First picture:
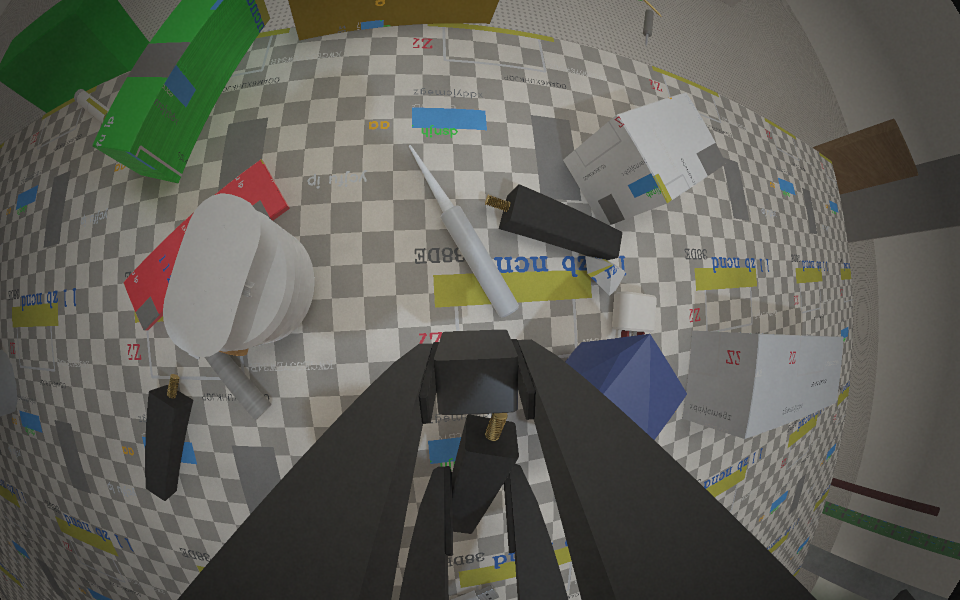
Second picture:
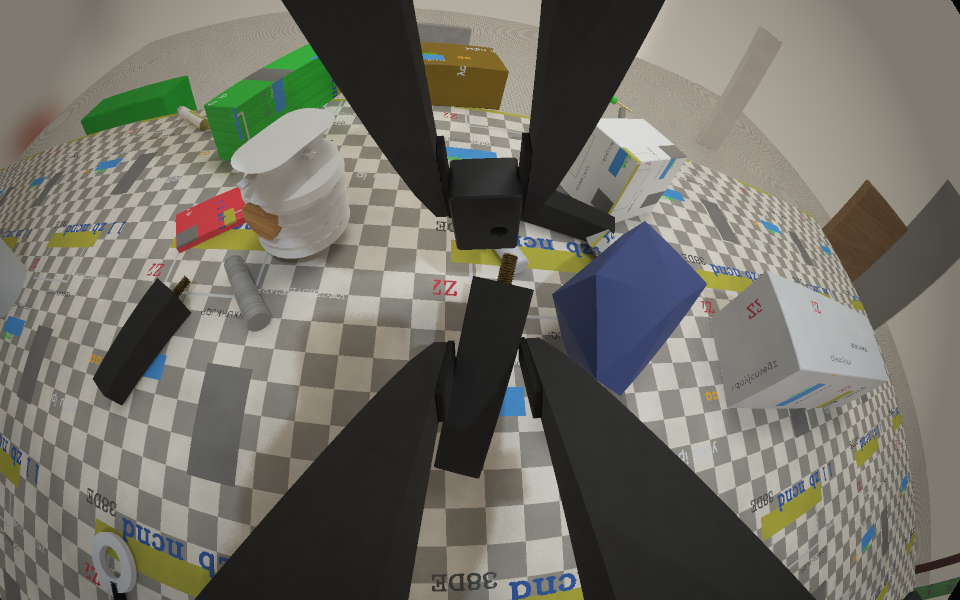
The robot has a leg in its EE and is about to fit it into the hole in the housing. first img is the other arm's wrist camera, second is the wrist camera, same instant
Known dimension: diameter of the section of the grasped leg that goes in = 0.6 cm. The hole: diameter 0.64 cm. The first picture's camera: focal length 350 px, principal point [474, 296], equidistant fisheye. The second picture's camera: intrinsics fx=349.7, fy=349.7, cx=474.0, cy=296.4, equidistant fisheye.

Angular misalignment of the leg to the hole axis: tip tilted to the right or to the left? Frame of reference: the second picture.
Right
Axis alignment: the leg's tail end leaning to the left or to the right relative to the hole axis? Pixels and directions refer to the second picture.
Left
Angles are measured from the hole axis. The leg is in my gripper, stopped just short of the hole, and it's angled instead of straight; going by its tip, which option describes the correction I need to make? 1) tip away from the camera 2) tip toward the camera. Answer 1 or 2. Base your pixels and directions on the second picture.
1
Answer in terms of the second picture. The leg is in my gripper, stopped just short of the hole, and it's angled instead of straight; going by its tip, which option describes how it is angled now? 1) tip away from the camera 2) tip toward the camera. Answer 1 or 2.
2
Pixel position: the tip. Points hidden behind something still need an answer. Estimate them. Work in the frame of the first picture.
[500, 413]
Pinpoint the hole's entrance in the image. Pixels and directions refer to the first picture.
[490, 387]
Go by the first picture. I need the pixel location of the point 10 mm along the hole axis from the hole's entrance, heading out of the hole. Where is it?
[490, 410]
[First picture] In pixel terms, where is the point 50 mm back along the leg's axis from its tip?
[470, 488]
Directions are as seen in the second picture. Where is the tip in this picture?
[510, 255]
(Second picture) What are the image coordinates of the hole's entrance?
[499, 232]
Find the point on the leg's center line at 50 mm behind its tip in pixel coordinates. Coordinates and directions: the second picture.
[478, 389]
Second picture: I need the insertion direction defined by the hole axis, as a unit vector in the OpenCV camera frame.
[-0.02, -0.92, 0.38]
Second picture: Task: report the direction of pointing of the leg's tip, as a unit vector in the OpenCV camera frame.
[0.24, -0.96, 0.13]
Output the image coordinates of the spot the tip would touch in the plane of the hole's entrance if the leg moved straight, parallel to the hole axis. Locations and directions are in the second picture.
[508, 230]
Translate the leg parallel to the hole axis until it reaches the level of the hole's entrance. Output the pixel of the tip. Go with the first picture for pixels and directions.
[500, 387]
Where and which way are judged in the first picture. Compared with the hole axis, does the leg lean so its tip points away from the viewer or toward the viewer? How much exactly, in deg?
Toward, 14°
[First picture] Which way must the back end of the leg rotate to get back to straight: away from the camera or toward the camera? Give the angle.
Toward the camera, 14°
